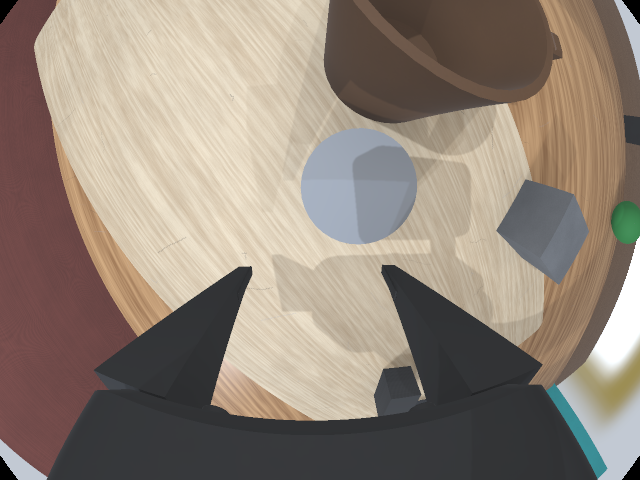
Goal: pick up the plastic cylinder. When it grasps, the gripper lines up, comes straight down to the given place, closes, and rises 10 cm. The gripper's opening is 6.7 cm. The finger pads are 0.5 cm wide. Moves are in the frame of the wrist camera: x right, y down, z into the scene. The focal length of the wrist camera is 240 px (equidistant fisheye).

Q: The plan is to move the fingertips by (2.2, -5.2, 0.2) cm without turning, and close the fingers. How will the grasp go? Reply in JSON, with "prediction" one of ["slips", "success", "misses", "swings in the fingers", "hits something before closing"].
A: {"prediction": "success"}

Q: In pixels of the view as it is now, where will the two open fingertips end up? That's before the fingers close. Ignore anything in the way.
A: (295, 171) and (416, 174)

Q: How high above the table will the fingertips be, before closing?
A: 1.5 cm

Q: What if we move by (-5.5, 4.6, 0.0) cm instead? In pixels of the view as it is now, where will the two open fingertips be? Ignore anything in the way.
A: (173, 339) and (277, 350)

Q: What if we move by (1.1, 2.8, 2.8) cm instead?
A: (282, 307) and (386, 305)
